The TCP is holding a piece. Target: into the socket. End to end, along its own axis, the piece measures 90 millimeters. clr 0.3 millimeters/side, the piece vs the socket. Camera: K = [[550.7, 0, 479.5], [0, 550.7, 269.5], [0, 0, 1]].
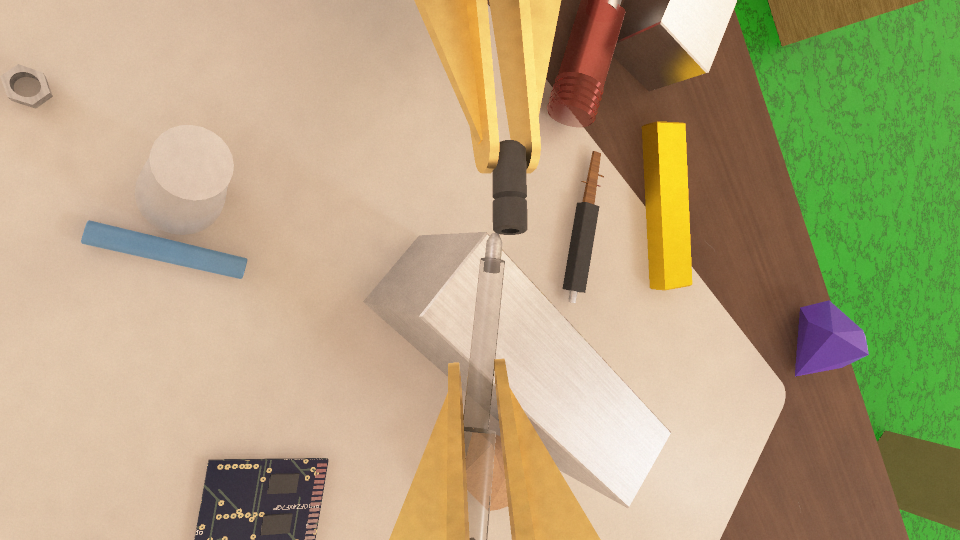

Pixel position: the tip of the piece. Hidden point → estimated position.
(495, 233)

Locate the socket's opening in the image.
(510, 231)

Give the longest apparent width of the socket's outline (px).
18 px

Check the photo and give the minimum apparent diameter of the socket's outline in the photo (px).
5 px

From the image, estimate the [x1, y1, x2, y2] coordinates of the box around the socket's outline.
[501, 228, 519, 233]

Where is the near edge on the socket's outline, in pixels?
(510, 228)

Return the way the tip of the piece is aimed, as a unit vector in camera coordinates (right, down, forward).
[0.10, -0.98, 0.17]

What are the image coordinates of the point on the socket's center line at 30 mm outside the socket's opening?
(511, 347)

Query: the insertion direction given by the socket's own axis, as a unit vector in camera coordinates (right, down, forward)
[0.00, -0.98, 0.19]

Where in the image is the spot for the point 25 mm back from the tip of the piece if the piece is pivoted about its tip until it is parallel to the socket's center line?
(496, 331)

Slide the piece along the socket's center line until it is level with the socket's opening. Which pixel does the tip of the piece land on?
(495, 229)

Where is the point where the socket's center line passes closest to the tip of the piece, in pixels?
(510, 235)

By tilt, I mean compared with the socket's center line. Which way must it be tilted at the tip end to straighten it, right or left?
left

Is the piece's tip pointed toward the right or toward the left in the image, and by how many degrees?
Toward the right, 6.2°

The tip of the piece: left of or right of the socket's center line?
left

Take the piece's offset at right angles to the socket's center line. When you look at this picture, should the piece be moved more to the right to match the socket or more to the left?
right

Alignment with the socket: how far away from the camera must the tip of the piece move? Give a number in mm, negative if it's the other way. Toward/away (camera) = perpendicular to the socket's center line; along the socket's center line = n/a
1.4
